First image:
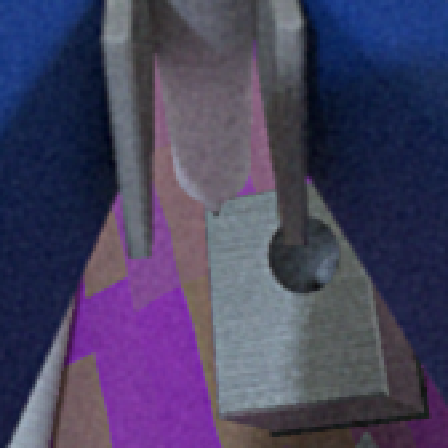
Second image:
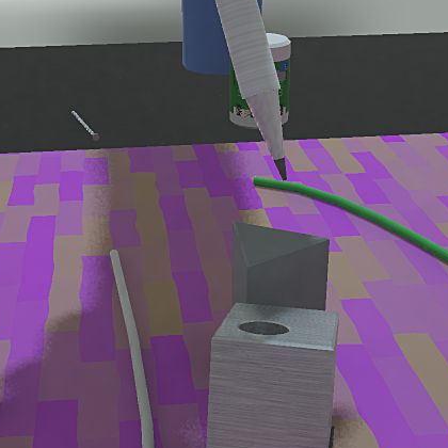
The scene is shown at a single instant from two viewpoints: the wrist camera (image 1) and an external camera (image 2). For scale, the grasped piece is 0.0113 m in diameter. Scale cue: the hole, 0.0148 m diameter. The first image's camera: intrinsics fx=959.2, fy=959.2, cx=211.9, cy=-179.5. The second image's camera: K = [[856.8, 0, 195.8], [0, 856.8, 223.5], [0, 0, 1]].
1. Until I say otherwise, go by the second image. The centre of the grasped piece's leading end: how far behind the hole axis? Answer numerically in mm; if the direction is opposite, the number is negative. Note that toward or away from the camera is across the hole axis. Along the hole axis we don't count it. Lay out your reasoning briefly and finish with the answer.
The second image: leading end at (284, 180), hole at (263, 327)
The first image: leading end at (215, 212), hole at (302, 253)
Let g be the gap along the axis, d the offset away from the second image's camera, and s the offset to the right in the second image
s ≈ 3.6 mm
In the second image it looks 42.2 mm out along the axis: 0.96 g + 0.27 d = 42.2
In the first image it looks 15.5 mm out along the axis: 0.32 g - 0.71 d + 0.62 s = 15.5
Solving: g = 43.7 mm, d = 1.0 mm
Answer: +1.0
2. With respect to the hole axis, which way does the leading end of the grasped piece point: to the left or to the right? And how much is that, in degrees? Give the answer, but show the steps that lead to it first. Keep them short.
Leading end at (284, 180)
30 mm back along its center line: (257, 78)
If it were straight, that would be at (291, 73)
The difference has a component of 33.9 px to the left
At about 3.56 px/mm, that's 33.9 / 3.56 = 9.5 mm
Its tail end leans asin(9.5 / 30) = 18° that way, so its leading end points to the right
Answer: 18° right
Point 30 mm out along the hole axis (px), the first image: (258, 218)
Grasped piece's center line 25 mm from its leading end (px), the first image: (212, 165)
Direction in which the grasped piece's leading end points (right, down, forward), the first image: [0.02, 0.60, 0.80]
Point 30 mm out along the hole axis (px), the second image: (269, 226)
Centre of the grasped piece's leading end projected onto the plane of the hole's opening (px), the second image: (275, 327)
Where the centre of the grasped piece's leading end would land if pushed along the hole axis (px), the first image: (287, 263)
